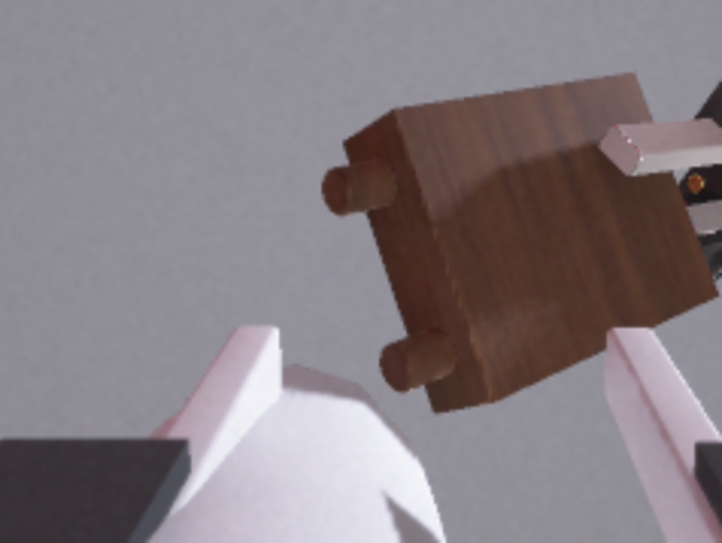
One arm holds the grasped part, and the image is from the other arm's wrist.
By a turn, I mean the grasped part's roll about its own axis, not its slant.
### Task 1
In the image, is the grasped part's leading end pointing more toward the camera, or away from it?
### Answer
toward
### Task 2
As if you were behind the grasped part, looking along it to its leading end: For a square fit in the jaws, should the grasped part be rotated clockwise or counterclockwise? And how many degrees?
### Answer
clockwise, 30.0 degrees
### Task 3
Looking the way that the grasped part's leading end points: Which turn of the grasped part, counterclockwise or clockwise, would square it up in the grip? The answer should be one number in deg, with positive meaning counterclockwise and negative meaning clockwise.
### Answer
-30.0
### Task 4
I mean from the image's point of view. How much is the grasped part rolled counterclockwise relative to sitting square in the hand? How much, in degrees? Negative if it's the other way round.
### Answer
-30.0
